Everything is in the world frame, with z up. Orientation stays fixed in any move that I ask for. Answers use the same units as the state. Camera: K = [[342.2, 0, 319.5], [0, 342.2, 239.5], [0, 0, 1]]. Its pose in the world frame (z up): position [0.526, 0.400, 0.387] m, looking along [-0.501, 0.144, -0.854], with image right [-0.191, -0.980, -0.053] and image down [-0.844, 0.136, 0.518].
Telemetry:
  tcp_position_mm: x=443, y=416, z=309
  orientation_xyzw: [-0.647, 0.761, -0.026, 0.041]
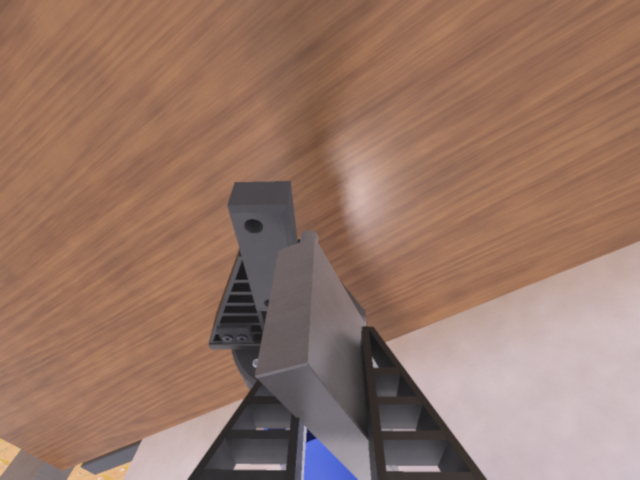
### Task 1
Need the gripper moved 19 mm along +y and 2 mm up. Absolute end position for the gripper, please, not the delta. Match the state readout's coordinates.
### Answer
x=443, y=435, z=311
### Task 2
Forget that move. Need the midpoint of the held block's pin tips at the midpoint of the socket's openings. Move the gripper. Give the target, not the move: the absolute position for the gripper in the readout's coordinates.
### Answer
x=449, y=445, z=304
